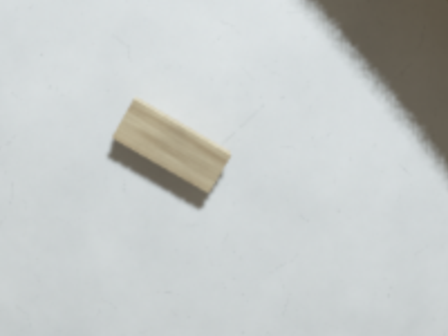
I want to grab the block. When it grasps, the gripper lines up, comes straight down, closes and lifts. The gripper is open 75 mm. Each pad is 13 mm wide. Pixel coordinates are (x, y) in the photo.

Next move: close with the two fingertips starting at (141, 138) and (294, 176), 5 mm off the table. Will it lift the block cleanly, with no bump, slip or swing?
No
